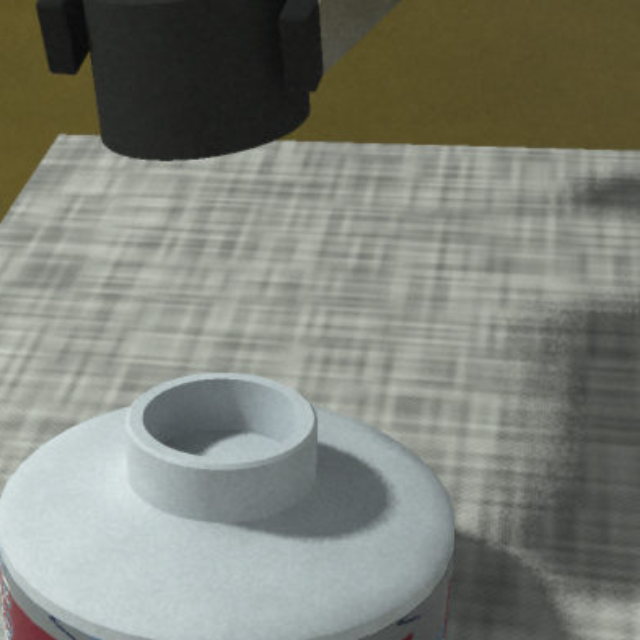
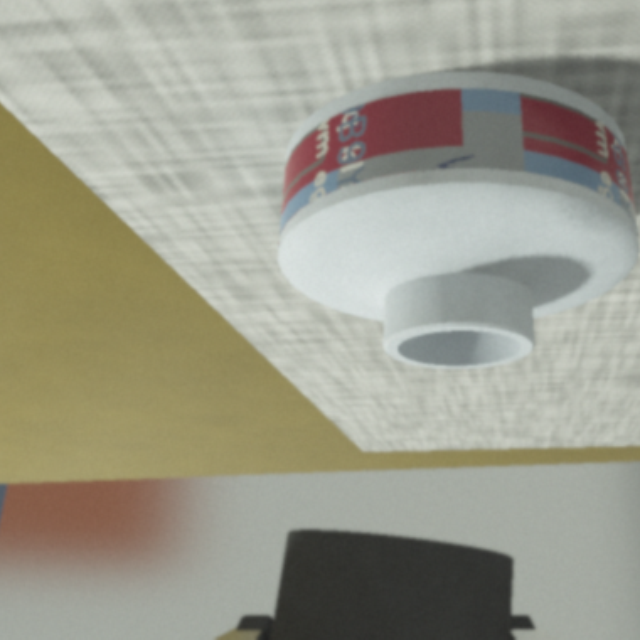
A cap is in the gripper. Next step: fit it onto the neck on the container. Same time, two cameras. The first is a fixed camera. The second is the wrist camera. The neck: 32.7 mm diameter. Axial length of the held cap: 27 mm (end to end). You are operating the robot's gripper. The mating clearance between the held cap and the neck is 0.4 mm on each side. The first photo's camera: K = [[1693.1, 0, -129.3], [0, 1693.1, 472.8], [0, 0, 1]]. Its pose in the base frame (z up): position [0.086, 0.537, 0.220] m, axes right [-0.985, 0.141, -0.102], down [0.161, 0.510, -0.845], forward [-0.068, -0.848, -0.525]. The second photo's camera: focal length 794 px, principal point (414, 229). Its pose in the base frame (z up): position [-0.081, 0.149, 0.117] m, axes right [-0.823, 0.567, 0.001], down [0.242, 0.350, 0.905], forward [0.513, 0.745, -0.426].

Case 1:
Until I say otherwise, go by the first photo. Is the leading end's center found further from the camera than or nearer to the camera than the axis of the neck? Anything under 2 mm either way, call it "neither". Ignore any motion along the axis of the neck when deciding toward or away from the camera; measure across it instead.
Further
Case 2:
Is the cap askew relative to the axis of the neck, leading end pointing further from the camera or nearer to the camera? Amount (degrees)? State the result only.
Nearer, 2°
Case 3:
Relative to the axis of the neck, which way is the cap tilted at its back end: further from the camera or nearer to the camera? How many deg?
Further, 2°
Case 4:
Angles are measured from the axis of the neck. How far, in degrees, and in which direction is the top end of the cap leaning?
6° to the left
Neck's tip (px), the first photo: (220, 416)
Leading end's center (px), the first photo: (204, 124)
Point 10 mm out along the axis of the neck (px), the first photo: (221, 365)
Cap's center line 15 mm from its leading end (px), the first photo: (195, 40)
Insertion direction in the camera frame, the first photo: [0.10, 0.85, 0.52]
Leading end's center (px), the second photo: (400, 545)
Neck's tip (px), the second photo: (459, 349)
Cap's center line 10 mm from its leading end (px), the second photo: (393, 614)
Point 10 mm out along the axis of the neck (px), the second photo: (460, 395)
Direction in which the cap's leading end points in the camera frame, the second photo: [0.11, -0.89, 0.43]
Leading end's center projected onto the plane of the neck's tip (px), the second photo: (401, 302)
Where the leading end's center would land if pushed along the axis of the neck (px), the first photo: (204, 331)
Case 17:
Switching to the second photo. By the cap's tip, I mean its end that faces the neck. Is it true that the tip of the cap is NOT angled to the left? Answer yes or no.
yes
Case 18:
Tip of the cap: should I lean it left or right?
Left.
